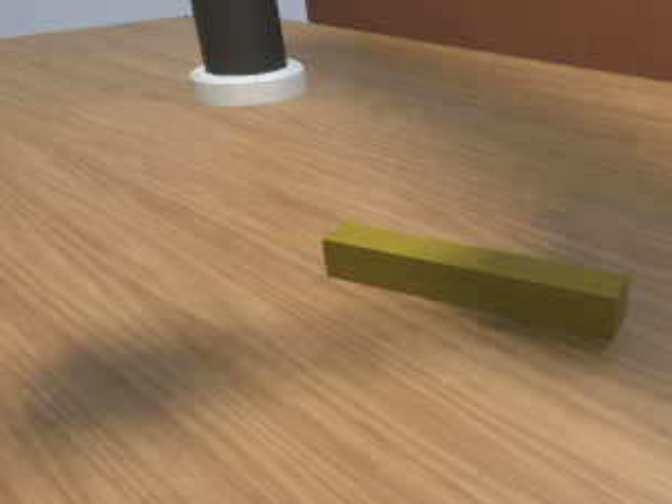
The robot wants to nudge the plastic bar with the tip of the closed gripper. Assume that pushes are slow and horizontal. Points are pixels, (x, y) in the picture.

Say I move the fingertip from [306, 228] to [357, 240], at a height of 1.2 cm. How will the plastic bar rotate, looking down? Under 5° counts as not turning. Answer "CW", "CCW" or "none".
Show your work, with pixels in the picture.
In the picture, it goes mostly right.
The center of mass is at [467, 276]. Projected to the push's height, it's at [467, 269].
The push's line passes through the center of mass.
Pushing right, through the center of mass, slides it with almost no turn.
Answer: none
